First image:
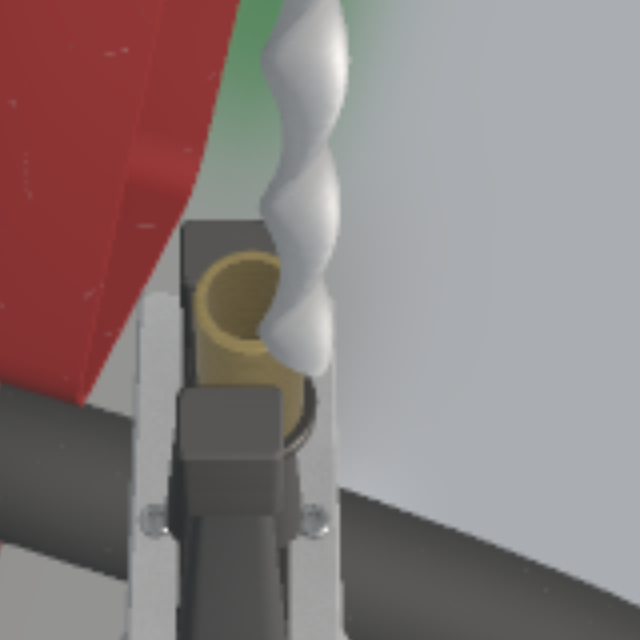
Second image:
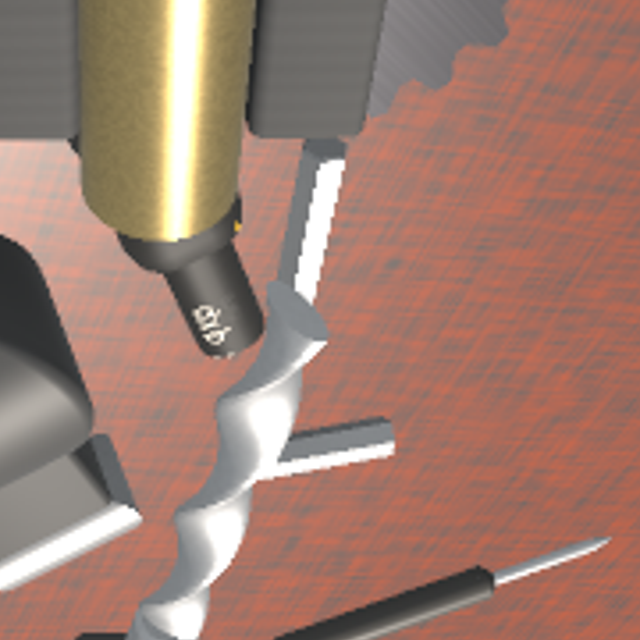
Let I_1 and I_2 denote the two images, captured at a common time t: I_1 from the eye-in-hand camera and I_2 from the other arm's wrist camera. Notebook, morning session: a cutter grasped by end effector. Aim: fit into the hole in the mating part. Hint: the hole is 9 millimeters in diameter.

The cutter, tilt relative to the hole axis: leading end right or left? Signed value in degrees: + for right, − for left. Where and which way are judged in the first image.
0

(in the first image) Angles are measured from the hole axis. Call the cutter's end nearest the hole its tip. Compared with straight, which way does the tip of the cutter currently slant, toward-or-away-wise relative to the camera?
Toward the camera

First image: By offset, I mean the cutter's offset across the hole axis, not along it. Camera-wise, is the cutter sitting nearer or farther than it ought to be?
nearer
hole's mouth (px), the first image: (251, 299)
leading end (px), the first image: (294, 354)
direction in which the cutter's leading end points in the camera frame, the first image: [0.02, 0.67, 0.75]
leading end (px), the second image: (296, 311)
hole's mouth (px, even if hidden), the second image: (158, 185)
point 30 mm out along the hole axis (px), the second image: (149, 427)
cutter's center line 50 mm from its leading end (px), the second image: (166, 625)
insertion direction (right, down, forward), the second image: [-0.03, -0.54, -0.84]
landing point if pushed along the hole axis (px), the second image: (310, 223)
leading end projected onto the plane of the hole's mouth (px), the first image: (292, 399)
